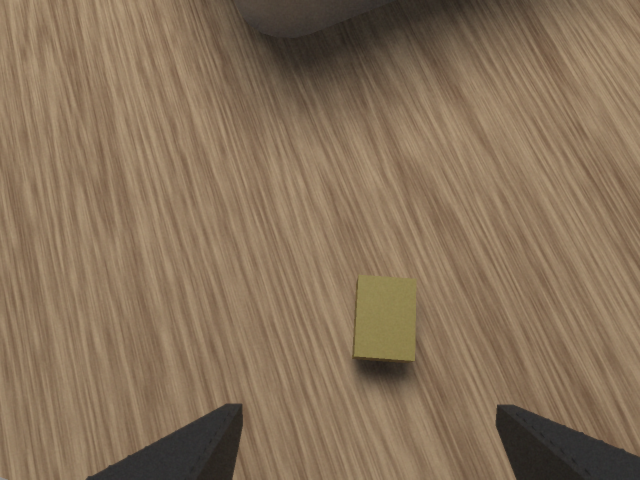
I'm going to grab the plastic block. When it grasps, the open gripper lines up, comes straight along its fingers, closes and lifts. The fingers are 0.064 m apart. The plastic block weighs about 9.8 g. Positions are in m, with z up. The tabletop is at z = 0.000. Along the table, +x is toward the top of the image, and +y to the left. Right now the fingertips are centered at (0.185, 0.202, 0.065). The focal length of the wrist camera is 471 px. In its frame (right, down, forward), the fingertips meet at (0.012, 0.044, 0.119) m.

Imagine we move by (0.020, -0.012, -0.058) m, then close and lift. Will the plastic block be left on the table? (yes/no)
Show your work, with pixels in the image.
Open fingertips: (302, 350) and (471, 350)
Their height above the table: 0.007 m
Way in: clear.
The fingers overlap it by 0.010 m from their tips.
Width at the pads: 0.021 m
Once gripped, the pads press on it head-on.
Weight: about 9.8 g
Center of mass: (383, 319)
The pads can hold that.
Answer: no

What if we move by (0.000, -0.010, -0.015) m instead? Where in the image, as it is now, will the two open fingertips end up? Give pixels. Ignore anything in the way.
(287, 411) and (515, 411)

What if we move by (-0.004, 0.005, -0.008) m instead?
(230, 429) and (470, 430)

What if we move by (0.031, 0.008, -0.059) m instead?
(252, 322) and (416, 322)
